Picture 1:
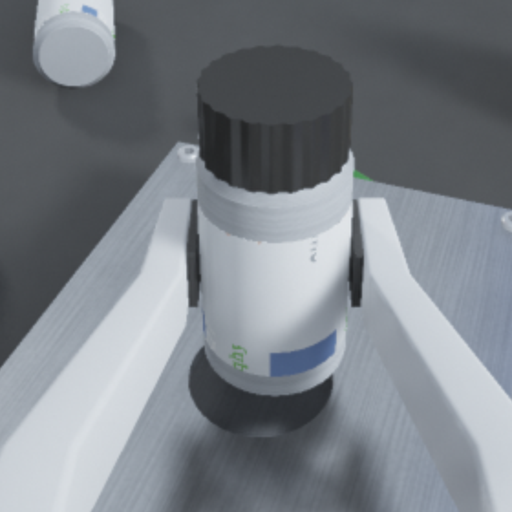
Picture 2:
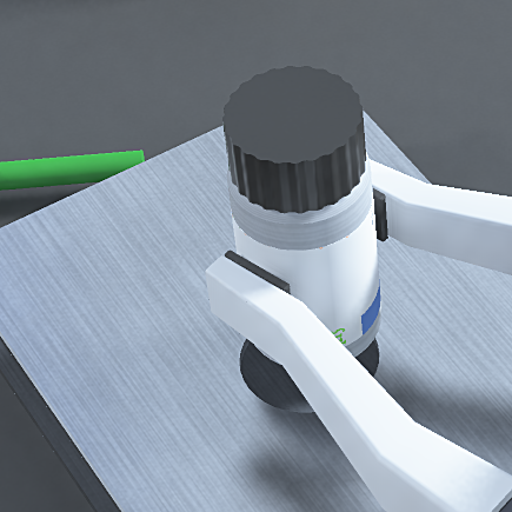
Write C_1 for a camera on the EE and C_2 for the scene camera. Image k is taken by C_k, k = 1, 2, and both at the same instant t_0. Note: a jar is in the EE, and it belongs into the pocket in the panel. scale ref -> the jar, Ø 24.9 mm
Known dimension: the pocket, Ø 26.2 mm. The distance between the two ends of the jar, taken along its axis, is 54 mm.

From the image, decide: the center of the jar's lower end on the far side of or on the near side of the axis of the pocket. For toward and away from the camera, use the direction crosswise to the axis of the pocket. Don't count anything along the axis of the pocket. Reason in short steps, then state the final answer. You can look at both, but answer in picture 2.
Picture 2: lower end at [314, 324], pocket at [309, 357]
Picture 1: lower end at [274, 347], pocket at [260, 375]
Let g be the gap along the axis, d the offset away from picture 2's camera, and s the offset to the right in picture 2
s ≈ 1.7 mm
In picture 2 it looks 5.9 mm out along the axis: 0.65 g + 0.76 d = 5.9
In picture 1 it looks 2.5 mm across the axis (right is positive): 0.73 d + 0.69 s = 2.5
Solving: g = 7.0 mm, d = 1.8 mm
Answer: far side

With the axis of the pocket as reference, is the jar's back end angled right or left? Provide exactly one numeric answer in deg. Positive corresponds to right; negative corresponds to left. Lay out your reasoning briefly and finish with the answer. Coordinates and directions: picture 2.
Lower end at [314, 324]
50 mm back along its center line: [294, 132]
If it were straight, that would be at [294, 132]
The difference has a component of 0.0 px right
At about 5.9 px/mm, that's 0.0 / 5.9 = 0.0 mm
Its back end leans asin(0.0 / 50) = 0° that way
Answer: 0

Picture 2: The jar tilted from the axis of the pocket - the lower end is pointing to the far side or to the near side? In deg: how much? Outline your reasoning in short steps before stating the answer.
If it were straight, the jar would be seen about 41° from end-on
It's seen about 41° from end-on
Its back end leans 41 - 41 = 0°
Answer: 0°
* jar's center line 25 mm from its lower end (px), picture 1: [274, 235]
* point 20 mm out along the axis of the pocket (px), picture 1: [260, 291]
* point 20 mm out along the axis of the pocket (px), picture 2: [301, 286]
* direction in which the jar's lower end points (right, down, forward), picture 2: [0.05, 0.68, 0.73]
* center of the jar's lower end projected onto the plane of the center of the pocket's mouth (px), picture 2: [317, 349]
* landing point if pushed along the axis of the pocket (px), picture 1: [274, 375]
